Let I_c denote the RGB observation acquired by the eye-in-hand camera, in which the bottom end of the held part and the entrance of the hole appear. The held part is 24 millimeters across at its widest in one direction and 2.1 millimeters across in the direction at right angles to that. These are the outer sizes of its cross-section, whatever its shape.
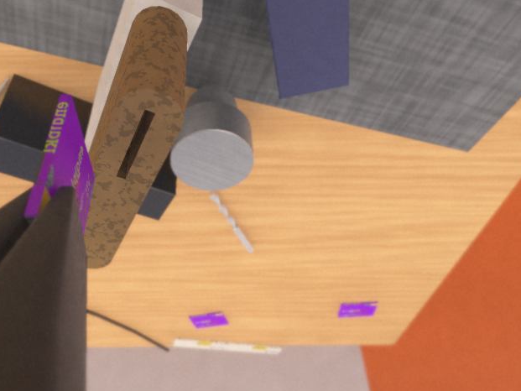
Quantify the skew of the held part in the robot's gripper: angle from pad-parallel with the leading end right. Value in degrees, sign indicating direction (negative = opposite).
-0.4

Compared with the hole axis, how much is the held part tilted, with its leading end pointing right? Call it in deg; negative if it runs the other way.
-0.3

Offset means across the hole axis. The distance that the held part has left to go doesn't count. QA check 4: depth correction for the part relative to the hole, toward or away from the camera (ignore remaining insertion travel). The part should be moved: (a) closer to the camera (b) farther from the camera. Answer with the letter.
b

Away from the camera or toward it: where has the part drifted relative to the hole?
Toward it

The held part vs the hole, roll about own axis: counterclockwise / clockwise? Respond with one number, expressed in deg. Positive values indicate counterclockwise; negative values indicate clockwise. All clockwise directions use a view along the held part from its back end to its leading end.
25.1

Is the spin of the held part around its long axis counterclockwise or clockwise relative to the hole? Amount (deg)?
Counterclockwise, 25.1°

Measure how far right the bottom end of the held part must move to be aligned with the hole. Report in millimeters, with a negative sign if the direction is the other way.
12.8

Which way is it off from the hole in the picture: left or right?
Left

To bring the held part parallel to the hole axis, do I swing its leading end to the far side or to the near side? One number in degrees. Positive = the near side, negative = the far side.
-0.1
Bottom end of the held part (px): [79, 139]
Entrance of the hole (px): [134, 147]
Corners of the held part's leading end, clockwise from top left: [60, 93], [71, 93], [95, 176], [86, 176]
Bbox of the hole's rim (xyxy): [116, 109, 155, 179]
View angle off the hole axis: 42.7°
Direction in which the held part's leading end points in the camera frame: [-0.01, -0.80, 0.59]
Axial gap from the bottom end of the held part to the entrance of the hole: 9.2 mm
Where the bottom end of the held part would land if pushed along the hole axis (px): [86, 113]
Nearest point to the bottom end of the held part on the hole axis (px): [130, 172]
